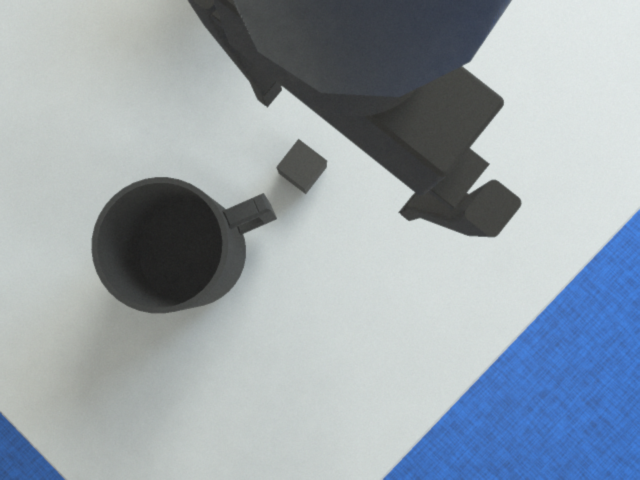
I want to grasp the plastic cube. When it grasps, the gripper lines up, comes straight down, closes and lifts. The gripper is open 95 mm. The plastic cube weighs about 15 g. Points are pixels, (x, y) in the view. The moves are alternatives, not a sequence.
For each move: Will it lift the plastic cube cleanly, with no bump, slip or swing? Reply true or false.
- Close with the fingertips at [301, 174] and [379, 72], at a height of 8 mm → false
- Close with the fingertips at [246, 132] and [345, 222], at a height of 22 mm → true
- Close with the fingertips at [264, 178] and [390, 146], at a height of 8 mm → true
